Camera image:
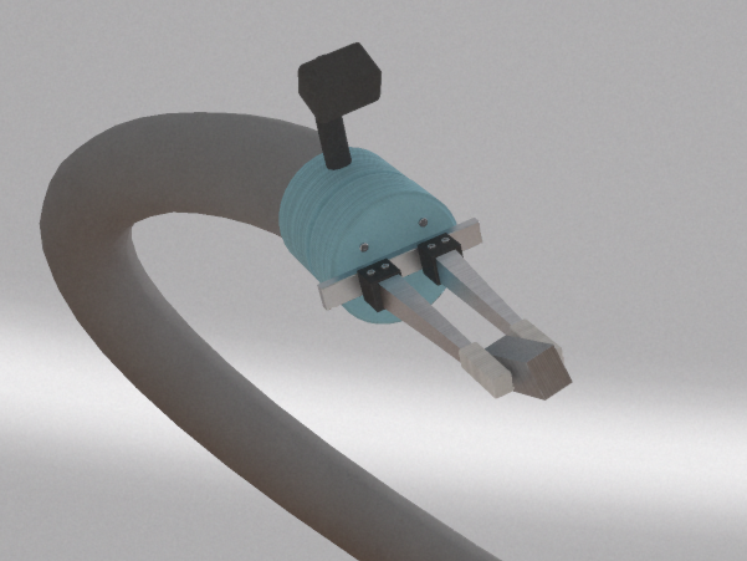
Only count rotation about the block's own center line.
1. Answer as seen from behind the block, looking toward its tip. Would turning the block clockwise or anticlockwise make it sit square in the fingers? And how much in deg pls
8 deg anticlockwise

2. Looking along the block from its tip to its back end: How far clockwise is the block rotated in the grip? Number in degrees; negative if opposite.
-8

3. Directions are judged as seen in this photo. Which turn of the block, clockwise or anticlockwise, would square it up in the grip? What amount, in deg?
8 deg clockwise

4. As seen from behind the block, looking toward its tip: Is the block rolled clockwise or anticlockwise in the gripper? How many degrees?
8 deg clockwise

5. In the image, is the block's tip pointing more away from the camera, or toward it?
toward
